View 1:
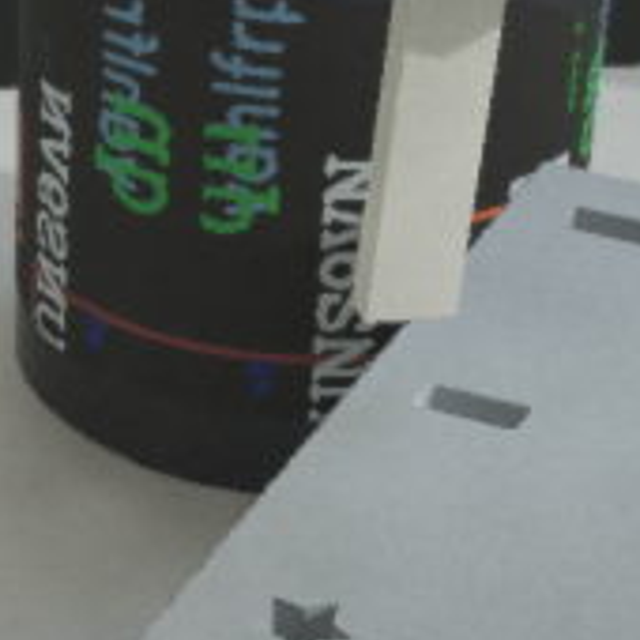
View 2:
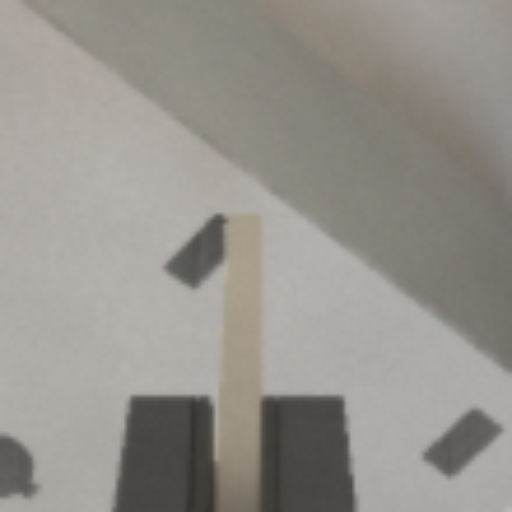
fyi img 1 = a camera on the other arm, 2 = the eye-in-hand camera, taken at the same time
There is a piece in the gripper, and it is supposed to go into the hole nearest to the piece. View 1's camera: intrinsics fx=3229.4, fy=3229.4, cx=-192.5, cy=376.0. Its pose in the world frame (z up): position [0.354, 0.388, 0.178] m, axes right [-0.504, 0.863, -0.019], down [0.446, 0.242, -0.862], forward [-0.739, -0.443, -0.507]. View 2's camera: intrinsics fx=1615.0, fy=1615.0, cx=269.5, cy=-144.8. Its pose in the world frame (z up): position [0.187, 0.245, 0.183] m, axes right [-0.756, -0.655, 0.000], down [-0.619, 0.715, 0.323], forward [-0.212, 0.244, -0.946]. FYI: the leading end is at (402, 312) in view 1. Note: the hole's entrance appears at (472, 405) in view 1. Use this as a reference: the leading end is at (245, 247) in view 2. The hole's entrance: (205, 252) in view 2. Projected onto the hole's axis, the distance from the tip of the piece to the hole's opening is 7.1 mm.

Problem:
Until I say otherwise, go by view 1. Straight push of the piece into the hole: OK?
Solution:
No. Swing the piece's back end 3.1° to the left, pivoting on its leading end. Turn it 40.9° clockwise, as seen from its back end. Move the piece 6 mm to the right and 2 mm nearer to the camera. Then slide it straight in.
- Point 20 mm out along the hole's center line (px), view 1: (494, 188)
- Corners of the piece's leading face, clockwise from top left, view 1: (349, 305), (441, 300), (456, 320), (363, 325)
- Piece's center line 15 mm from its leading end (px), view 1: (427, 147)
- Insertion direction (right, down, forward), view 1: [0.02, 0.86, 0.51]
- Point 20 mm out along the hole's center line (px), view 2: (197, 375)
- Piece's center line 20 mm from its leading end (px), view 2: (241, 388)
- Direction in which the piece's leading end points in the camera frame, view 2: [0.00, -0.38, 0.93]
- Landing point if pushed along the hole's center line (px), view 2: (246, 208)
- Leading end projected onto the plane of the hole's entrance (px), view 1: (396, 387)
